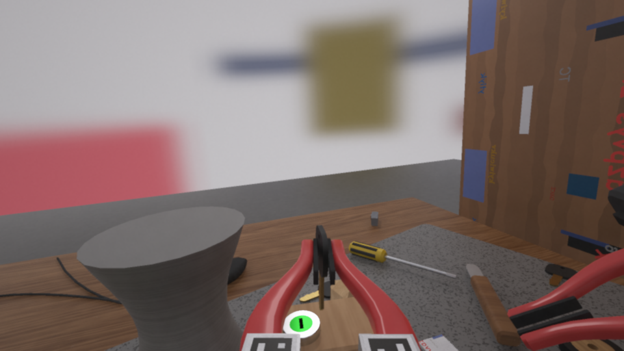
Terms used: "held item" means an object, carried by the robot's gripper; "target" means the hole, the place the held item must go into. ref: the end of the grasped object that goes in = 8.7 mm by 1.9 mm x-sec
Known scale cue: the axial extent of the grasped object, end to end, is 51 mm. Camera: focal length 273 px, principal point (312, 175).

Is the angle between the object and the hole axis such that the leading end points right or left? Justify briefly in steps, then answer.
Leading end at (321, 308)
50 mm back along its center line: (321, 230)
If it were straight, that would be at (316, 231)
The difference has a component of 5.7 px right
At about 1.75 px/mm, that's 5.7 / 1.75 = 3.3 mm
Its back end leans asin(3.3 / 50) = 4° that way, so its leading end points left
=> left

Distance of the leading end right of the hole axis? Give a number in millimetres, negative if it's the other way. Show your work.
Leading end at (321, 308), hole at (301, 323)
Gap along the axis ≈ 11.0 mm
Pushed straight in, it lands at (322, 324)
Its miss has a component of 20.7 px right
Scale that way ≈ 1.62 px/mm
Offset = 20.7 / 1.62 = 12.8 mm
=> 12.8

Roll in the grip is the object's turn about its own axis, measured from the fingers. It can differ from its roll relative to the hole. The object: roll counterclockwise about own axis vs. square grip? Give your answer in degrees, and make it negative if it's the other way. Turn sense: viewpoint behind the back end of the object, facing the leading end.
8

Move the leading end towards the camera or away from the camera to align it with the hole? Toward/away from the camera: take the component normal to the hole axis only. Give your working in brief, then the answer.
Leading end at (321, 308), hole at (301, 323)
Gap along the axis ≈ 11.0 mm
Pushed straight in, it lands at (322, 324)
Its miss has a component of 3.3 px towards the camera
Scale that way ≈ 1.18 px/mm
Offset = 3.3 / 1.18 = 2.8 mm
=> away
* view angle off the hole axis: 50°
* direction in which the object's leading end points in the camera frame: [0.00, 0.98, 0.18]
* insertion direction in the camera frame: [0.06, 0.98, 0.20]
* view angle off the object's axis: 53°
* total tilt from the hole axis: 4°
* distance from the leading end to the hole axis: 13.1 mm
